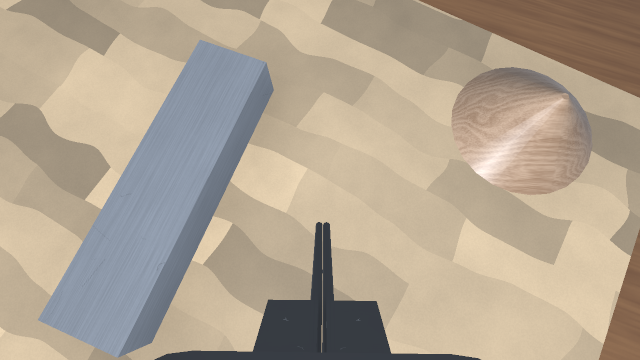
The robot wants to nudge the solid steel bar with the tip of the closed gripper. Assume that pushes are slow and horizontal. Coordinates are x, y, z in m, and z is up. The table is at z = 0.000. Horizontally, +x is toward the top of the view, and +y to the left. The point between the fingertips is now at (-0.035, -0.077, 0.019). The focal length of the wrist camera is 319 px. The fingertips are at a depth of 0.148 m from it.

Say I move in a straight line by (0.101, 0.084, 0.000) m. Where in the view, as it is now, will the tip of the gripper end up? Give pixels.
(170, 55)

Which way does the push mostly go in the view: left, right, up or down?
up

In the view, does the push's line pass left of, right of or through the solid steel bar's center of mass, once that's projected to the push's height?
Right of it

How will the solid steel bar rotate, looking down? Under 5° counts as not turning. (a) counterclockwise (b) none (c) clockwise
a
